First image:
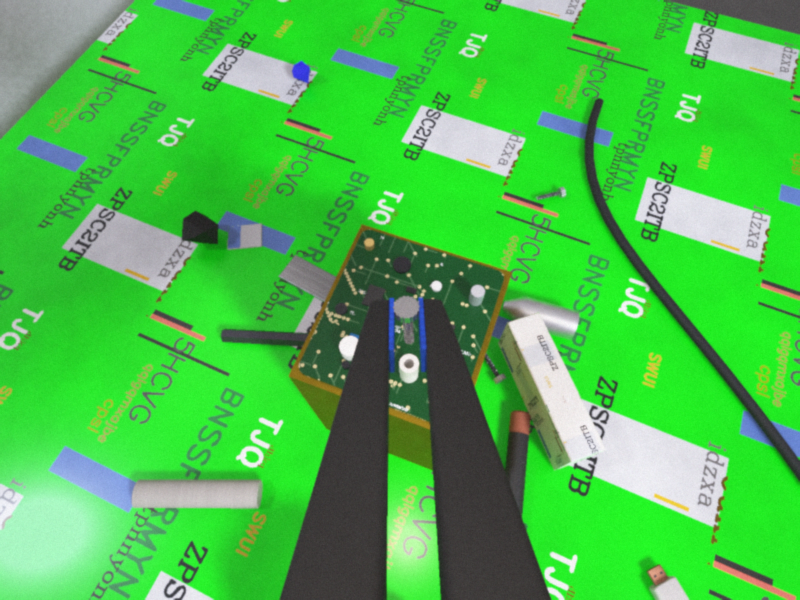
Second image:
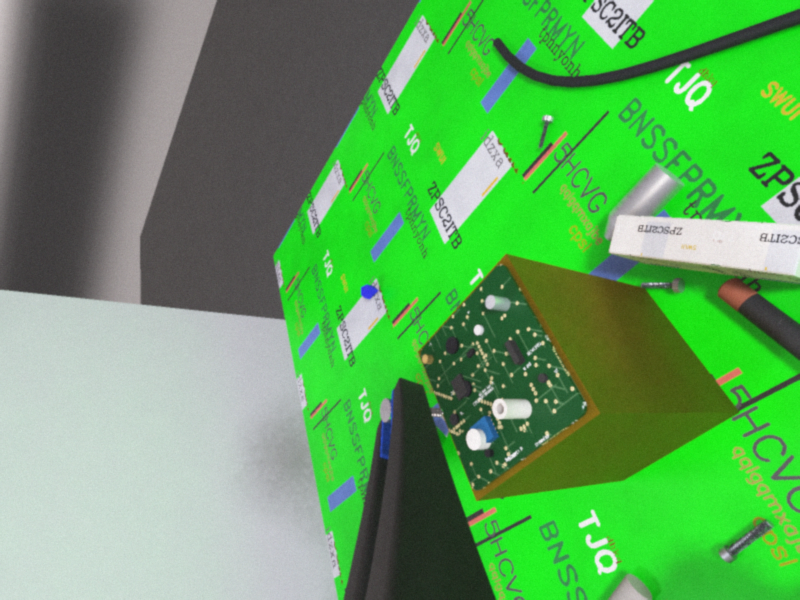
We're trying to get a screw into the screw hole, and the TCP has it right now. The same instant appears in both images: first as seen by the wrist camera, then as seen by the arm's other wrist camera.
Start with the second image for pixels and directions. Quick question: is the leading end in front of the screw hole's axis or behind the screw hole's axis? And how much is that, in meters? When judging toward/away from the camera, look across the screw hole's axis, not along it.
in front, 0.0015 m
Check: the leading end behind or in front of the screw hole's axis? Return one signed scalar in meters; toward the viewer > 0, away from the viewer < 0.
0.0015
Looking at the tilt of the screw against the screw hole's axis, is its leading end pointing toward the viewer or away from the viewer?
toward
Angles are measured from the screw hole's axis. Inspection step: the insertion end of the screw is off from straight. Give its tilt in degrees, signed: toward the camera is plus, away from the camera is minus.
7°
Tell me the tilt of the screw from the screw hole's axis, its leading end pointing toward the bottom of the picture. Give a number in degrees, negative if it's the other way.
2
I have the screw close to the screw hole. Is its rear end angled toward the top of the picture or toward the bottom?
Top
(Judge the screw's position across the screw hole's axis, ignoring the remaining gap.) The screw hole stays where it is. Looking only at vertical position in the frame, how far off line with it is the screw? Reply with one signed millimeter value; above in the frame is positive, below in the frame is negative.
-1.2 mm
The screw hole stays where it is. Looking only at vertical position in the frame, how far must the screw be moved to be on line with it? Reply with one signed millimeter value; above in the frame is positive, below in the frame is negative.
+1.2 mm
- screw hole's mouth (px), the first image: (409, 363)
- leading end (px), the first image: (409, 340)
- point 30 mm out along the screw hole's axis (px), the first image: (409, 332)
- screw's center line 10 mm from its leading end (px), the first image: (407, 324)
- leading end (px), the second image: (440, 412)
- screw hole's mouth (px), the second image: (499, 408)
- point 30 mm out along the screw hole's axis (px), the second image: (433, 408)
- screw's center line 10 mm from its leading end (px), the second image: (413, 411)
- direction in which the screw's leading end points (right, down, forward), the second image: [0.87, 0.14, 0.47]
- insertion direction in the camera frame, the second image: [0.81, 0.12, 0.58]
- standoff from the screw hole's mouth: 0.0286 m
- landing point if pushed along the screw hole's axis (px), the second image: (502, 412)
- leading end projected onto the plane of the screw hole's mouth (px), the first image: (409, 368)
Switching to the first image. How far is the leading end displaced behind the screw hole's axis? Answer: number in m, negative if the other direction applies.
-0.0019
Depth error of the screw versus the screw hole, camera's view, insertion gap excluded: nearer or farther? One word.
nearer
